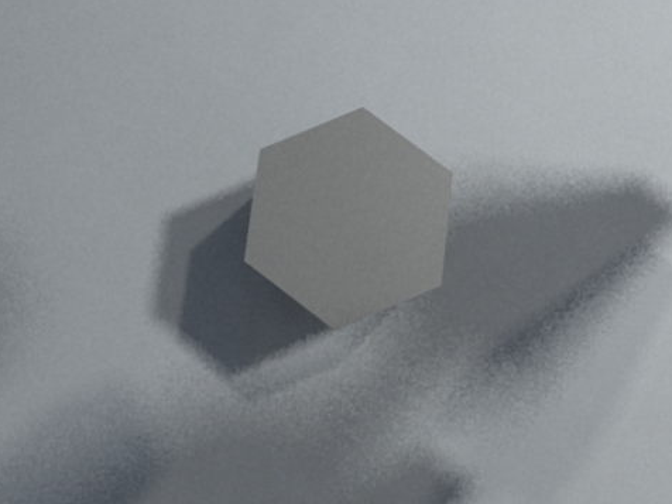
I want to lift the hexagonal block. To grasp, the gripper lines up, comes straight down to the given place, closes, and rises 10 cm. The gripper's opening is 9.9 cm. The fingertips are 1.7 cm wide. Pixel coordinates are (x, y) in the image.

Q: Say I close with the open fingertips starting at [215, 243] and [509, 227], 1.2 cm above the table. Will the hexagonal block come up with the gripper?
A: Yes
